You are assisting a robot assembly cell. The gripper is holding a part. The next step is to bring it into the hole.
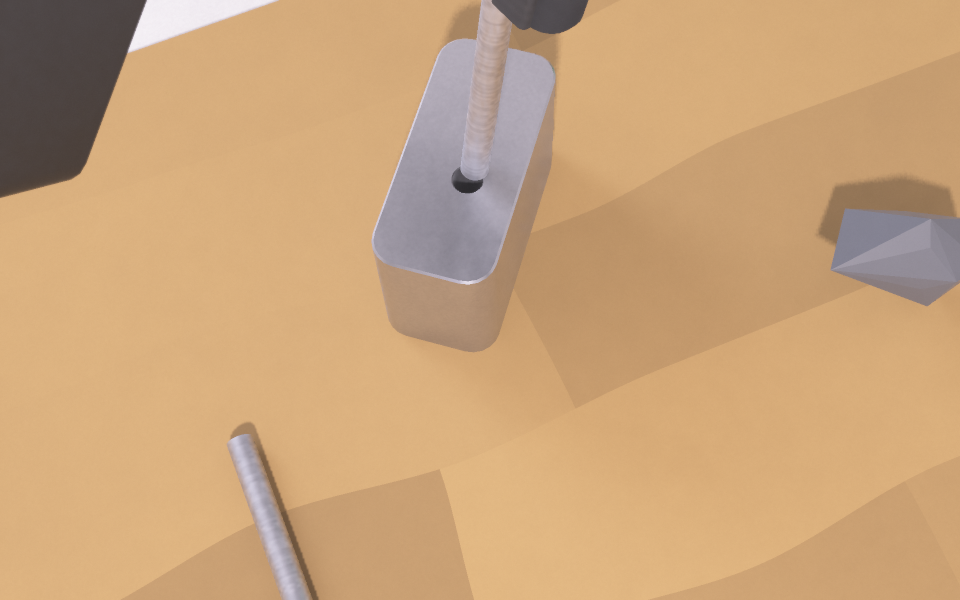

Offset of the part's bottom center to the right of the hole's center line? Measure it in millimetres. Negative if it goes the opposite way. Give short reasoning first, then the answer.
Bottom at (474, 168), hole at (467, 179)
Gap along the axis ≈ 0.5 mm
Pushed straight in, it lands at (474, 170)
Its miss has a component of 7.6 px to the right
Scale that way ≈ 5.23 px/mm
Offset = 7.6 / 5.23 = 1.5 mm
Answer: +1.5
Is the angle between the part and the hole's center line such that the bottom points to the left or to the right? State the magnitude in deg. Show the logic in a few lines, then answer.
Bottom at (474, 168)
30 mm back along its center line: (488, 68)
If it were straight, that would be at (469, 81)
The difference has a component of 20.3 px to the right
At about 5.84 px/mm, that's 20.3 / 5.84 = 3.5 mm
Its back end leans asin(3.5 / 30) = 7° that way, so its bottom points to the left
Answer: left, 7°
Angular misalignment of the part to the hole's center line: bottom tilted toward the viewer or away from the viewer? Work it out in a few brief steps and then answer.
If it were straight, the part would be seen about 30° from end-on
It's seen about 35° from end-on
Its back end leans 35 - 30 = 5° away from the viewer, so its bottom points toward the viewer
Answer: toward
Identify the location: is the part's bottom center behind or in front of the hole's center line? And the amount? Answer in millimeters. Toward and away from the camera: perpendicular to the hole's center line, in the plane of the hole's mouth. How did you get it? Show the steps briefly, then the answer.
Bottom at (474, 168), hole at (467, 179)
Gap along the axis ≈ 0.5 mm
Pushed straight in, it lands at (474, 170)
Its miss has a component of 8.9 px away from the viewer
Scale that way ≈ 4.57 px/mm
Offset = 8.9 / 4.57 = 1.9 mm
Answer: behind, 1.9 mm
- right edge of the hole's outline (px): (483, 178)
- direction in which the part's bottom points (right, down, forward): [-0.08, 0.50, 0.86]
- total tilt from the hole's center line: 8°
